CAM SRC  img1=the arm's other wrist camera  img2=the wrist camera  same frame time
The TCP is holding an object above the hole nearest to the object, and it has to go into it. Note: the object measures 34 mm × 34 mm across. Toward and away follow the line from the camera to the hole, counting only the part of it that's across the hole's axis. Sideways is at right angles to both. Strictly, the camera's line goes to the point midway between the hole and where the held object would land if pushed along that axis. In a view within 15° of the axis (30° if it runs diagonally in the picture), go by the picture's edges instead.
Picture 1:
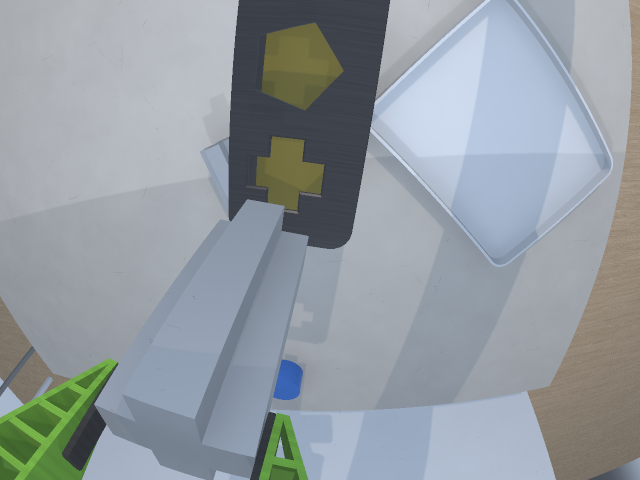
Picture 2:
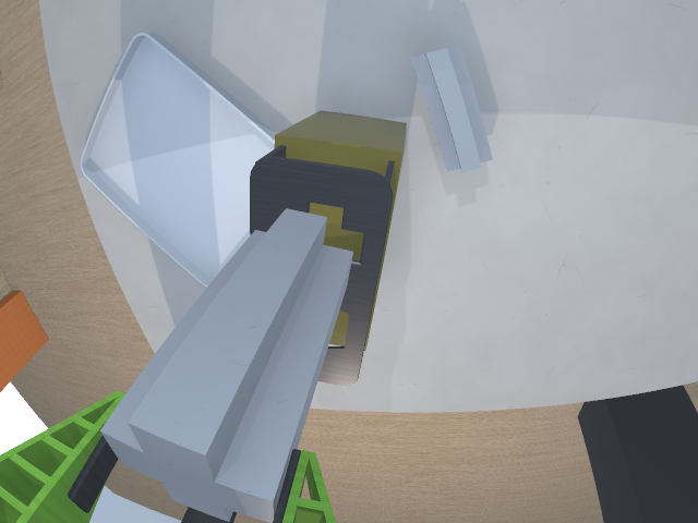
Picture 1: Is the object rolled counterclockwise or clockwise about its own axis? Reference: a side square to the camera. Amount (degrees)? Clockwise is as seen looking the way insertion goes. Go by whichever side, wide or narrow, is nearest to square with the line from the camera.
counterclockwise, 17 degrees

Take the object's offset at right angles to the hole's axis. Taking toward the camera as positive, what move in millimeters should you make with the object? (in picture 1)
13.2 mm

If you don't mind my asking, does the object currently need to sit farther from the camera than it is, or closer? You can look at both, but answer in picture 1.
closer

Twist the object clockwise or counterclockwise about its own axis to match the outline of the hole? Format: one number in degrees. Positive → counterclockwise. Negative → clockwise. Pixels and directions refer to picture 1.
3

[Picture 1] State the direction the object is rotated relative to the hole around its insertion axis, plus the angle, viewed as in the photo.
clockwise, 3°
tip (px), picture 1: (262, 243)
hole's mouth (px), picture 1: (284, 175)
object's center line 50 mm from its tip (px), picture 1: (218, 338)
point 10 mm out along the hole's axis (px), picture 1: (280, 182)
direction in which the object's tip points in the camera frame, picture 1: [0.09, -0.49, 0.87]
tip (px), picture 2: (301, 257)
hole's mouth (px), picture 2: (322, 242)
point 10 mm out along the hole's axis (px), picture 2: (317, 252)
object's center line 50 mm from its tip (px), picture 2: (245, 363)
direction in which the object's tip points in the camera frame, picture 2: [0.16, -0.50, 0.85]
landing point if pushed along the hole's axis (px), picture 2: (326, 213)
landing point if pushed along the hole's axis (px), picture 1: (281, 203)
